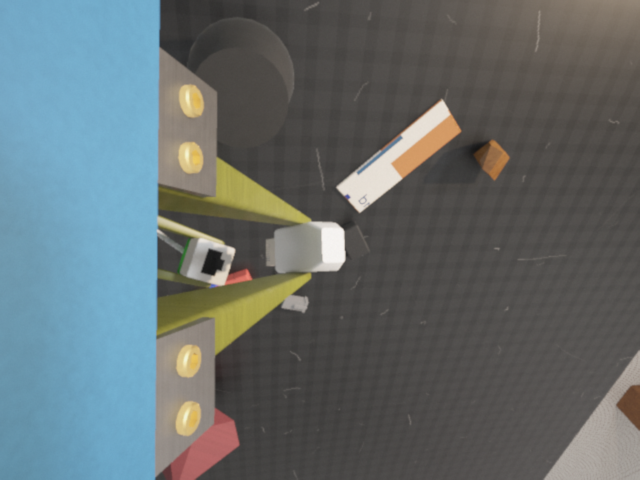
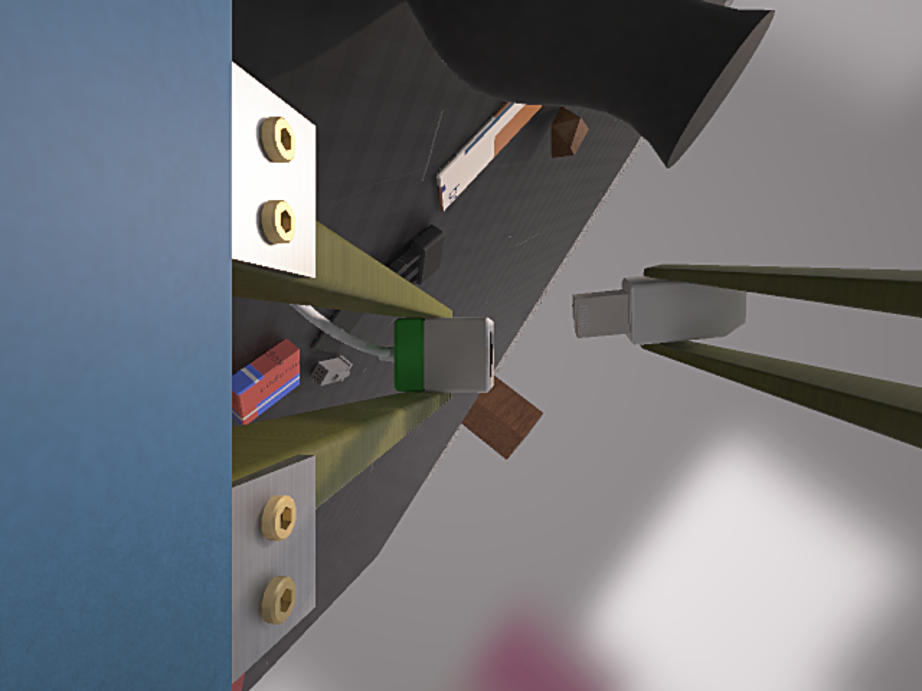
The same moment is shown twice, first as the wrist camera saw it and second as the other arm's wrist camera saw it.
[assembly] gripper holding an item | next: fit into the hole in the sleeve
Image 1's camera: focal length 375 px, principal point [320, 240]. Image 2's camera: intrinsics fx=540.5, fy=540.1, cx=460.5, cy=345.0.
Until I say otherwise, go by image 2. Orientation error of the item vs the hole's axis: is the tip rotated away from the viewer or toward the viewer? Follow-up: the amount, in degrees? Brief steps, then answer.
If it were straight, the item would be seen about 94° from end-on
It's seen about 96° from end-on
Its tail end leans 96 - 94 = 2° away from the viewer, so its tip points toward the viewer
Answer: 2 deg toward

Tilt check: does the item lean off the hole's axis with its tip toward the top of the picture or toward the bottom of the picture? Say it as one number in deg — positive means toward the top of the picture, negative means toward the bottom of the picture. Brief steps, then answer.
Tip at [574, 316]
30 mm back along its center line: [680, 305]
If it were straight, that would be at [681, 315]
The difference has a component of 9.8 px toward the top of the picture
At about 3.5 px/mm, that's 9.8 / 3.5 = 2.8 mm
Its tail end leans asin(2.8 / 30) = 5° that way, so its tip points toward the bottom of the picture
Answer: -5

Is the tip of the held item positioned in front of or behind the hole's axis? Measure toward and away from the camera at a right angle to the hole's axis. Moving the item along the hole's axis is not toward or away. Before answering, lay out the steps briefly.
Image 2: tip at [574, 316], hole at [490, 354]
Image 1: tip at [272, 252], hole at [211, 262]
Let g be the gap along the axis, d the offset away from image 2's camera, and s the offset downward in image 2
s ≈ -10.6 mm
In image 2 it looks 24.5 mm out along the axis: 1.0 g + 0.08 d = 24.5
In image 1 it looks 24.9 mm out along the axis: 0.27 g + 0.96 d - 0.09 s = 24.9
Solving: g = 23.0 mm, d = 18.5 mm
Answer: behind

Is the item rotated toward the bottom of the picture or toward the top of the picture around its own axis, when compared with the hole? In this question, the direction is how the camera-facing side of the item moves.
down
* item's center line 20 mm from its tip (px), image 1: [295, 250]
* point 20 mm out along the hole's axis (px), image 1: [224, 264]
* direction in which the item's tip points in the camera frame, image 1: [-0.56, 0.09, 0.82]
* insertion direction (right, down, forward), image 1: [-0.52, 0.00, 0.85]
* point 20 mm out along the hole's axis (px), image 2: [567, 354]
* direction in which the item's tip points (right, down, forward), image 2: [-0.99, 0.09, 0.11]
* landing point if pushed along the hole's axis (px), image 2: [495, 316]
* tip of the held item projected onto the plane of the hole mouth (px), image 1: [253, 251]

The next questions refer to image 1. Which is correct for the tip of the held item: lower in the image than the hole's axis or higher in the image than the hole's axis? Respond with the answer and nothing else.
higher

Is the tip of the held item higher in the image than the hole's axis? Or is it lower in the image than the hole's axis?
higher

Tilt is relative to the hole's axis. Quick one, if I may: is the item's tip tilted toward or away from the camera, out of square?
Toward

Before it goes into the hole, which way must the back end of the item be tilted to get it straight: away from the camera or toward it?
The back end must be tilted 2° toward the camera.
